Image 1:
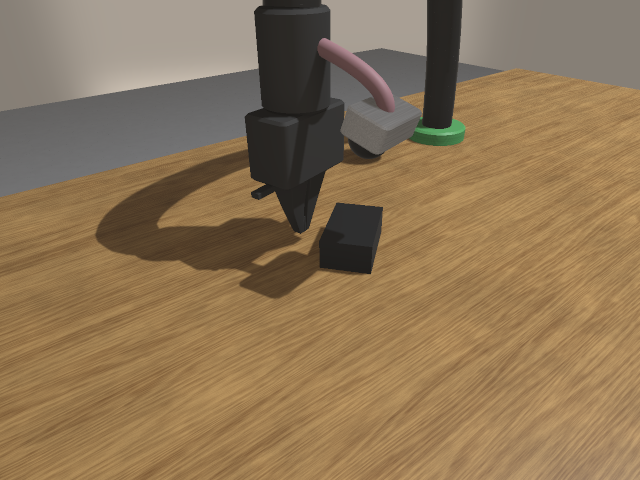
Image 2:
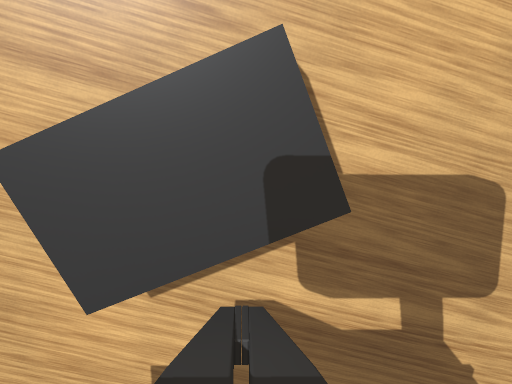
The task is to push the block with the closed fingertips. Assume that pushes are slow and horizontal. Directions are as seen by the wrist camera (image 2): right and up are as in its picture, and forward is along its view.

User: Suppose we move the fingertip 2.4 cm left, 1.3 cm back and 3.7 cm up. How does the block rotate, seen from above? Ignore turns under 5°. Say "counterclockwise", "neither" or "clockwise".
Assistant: clockwise
